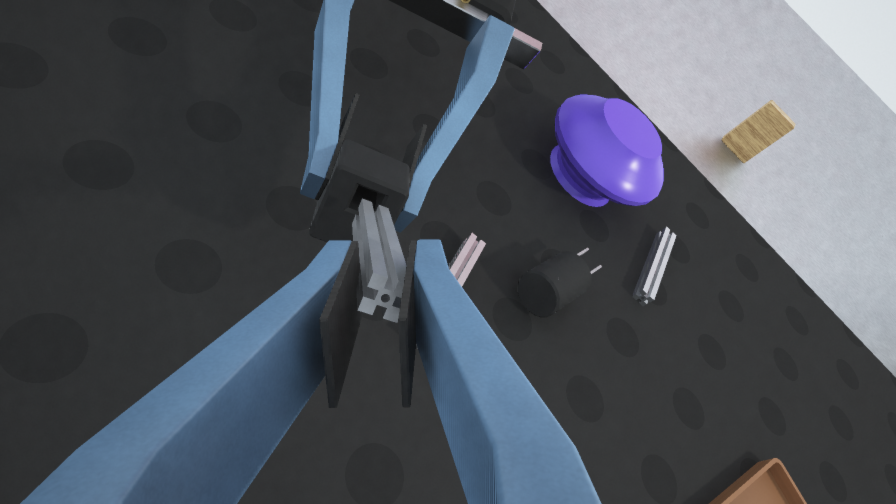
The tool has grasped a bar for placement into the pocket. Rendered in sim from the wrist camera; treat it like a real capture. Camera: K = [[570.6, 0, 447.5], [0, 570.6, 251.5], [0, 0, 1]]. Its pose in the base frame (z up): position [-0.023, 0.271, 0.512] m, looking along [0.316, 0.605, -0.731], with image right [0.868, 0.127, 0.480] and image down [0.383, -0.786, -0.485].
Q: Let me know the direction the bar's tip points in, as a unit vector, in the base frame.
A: [0.02, 0.79, -0.62]

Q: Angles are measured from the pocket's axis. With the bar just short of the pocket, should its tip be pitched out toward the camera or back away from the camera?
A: Out toward the camera

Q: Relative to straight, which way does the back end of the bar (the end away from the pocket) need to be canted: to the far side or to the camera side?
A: Far side
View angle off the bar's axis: 15°

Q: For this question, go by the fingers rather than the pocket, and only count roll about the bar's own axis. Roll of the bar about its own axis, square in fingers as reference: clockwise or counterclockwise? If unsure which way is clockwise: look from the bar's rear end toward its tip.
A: Clockwise
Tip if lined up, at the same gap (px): (364, 219)

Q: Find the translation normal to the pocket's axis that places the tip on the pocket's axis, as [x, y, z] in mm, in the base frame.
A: [-1.4, -0.8, -2.1]

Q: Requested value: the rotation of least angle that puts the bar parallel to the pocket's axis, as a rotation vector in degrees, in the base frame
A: [18, 0, 1]
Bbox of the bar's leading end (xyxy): [352, 198, 388, 233]

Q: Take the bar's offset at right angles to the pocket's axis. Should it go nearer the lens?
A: No

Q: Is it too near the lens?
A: Yes
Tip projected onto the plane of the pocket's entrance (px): (372, 199)
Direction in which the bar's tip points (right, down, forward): [-0.17, -0.31, 0.93]

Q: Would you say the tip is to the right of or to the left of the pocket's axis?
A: Right
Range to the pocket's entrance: 21.8 cm
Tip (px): (370, 216)
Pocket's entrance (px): (366, 203)
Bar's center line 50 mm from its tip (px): (378, 261)
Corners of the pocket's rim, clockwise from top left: (358, 186), (384, 197), (374, 219), (347, 208)

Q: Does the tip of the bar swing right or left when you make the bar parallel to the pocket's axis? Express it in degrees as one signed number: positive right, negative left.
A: +4

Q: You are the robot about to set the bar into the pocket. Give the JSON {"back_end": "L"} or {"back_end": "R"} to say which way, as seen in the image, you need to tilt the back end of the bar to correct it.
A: {"back_end": "L"}
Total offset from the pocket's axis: 0.26 cm
